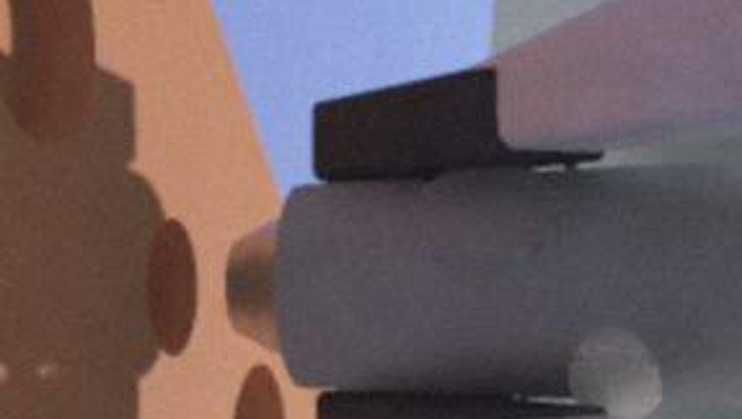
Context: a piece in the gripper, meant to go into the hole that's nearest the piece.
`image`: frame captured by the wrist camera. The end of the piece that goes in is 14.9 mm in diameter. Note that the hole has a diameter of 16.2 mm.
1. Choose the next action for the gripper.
It's lined up and straight, so guide it straight in.
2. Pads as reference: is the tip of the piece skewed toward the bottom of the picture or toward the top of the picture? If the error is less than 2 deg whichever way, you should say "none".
none
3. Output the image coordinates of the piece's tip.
[239, 286]
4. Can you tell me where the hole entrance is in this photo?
[174, 287]
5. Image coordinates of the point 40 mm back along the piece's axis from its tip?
[675, 283]
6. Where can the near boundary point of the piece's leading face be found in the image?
[224, 287]
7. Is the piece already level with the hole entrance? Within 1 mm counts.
no
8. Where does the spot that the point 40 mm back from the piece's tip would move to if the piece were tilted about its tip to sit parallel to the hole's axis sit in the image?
[675, 283]
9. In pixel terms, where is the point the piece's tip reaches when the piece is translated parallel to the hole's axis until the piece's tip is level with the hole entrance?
[174, 287]
